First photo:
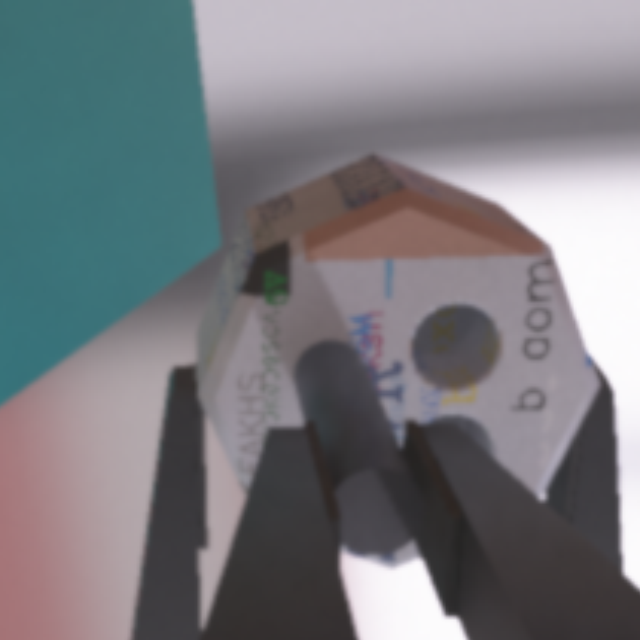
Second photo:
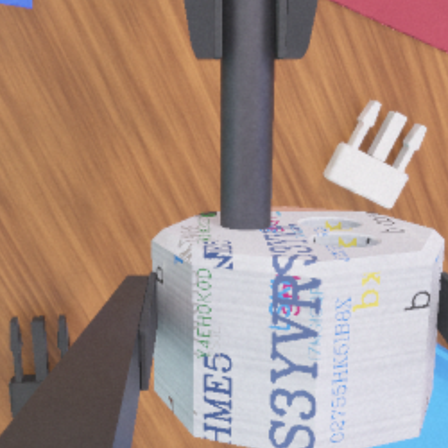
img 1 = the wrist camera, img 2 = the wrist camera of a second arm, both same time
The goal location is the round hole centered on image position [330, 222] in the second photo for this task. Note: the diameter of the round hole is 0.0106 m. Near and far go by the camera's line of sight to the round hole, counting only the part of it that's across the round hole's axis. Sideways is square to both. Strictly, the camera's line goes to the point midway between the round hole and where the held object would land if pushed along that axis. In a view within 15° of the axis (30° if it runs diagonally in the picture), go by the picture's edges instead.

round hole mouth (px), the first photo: [455, 347]
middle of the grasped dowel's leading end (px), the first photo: [329, 374]
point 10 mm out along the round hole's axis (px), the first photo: [473, 373]
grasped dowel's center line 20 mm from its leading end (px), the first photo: [349, 433]
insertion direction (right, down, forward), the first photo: [-0.01, -0.37, 0.93]
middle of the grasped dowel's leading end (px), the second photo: [245, 225]
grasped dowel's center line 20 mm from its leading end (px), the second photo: [247, 104]
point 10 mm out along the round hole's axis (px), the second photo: [333, 165]
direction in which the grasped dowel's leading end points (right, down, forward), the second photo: [0.00, 0.97, 0.25]
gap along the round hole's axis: 0.1 mm
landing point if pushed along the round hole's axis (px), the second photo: [245, 225]
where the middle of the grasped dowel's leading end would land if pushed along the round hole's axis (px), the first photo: [329, 374]

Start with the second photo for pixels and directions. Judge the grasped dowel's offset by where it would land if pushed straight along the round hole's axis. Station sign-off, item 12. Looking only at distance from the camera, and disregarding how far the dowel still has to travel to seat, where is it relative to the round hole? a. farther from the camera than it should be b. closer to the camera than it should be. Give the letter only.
b

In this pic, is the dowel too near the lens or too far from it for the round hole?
Too near

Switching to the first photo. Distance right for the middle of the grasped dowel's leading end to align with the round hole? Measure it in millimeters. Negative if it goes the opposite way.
+14.7

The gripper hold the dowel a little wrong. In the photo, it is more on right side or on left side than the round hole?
Left side
